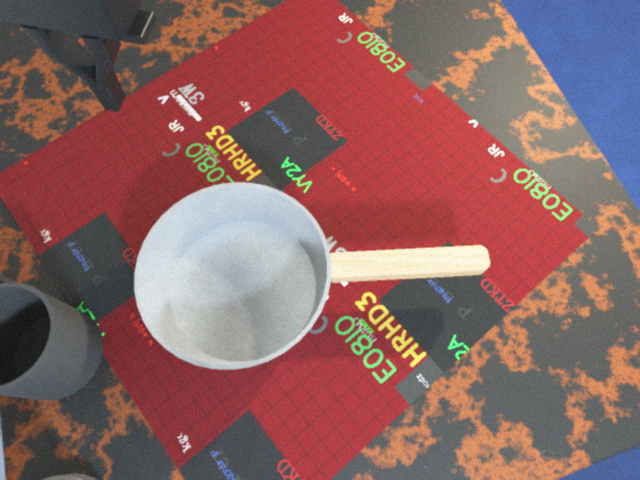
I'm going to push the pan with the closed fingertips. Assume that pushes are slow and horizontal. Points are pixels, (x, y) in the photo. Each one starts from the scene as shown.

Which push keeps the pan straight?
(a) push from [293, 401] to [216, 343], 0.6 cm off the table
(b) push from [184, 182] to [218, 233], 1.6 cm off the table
(b)

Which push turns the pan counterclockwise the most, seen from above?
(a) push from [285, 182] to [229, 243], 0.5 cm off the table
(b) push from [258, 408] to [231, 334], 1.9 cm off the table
(a)
